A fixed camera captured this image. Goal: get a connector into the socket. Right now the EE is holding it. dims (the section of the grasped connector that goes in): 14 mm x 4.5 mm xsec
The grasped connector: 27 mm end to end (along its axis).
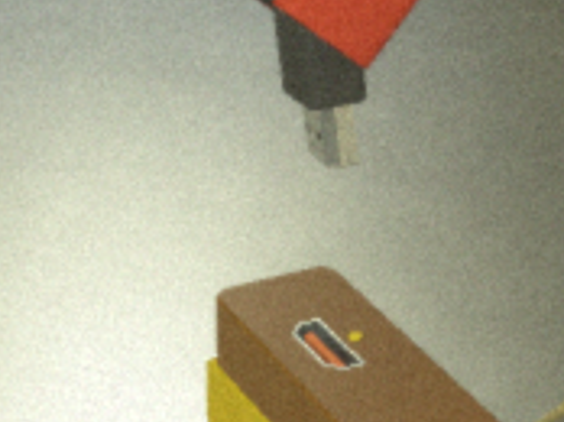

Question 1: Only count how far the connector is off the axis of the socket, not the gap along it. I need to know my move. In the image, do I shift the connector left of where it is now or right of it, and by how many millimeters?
Left of it, 1 mm
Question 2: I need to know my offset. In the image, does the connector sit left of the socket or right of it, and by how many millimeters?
Right of it, 1 mm
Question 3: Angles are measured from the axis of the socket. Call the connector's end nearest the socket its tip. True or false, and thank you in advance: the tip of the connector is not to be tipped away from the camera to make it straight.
False
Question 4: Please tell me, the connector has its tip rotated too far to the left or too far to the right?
Too far to the right.
